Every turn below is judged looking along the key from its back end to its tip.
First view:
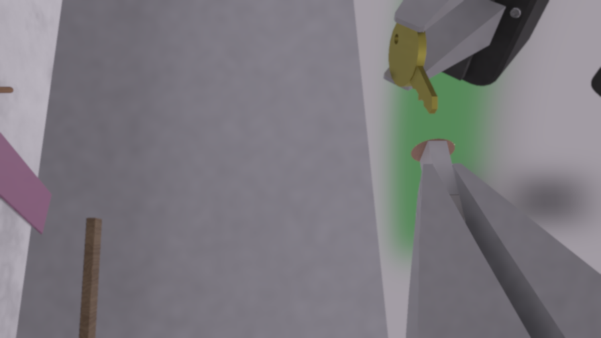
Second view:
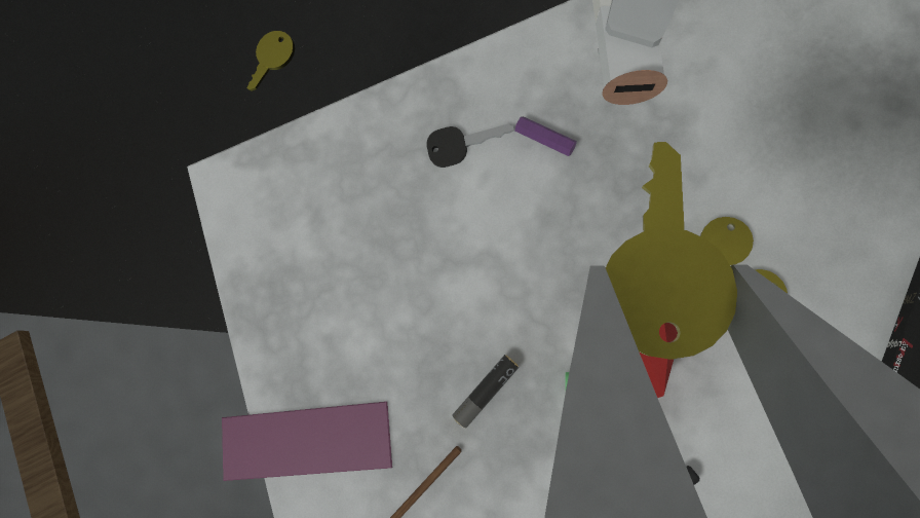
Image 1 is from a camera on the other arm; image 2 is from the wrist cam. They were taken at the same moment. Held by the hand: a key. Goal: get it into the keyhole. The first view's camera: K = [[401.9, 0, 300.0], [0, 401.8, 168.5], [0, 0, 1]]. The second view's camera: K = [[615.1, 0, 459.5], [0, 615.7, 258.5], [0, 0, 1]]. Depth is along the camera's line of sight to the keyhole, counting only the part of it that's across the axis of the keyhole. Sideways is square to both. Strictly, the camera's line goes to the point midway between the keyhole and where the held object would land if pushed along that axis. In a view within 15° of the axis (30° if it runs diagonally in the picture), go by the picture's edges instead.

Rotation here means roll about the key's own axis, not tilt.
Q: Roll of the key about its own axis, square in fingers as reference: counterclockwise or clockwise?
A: Counterclockwise
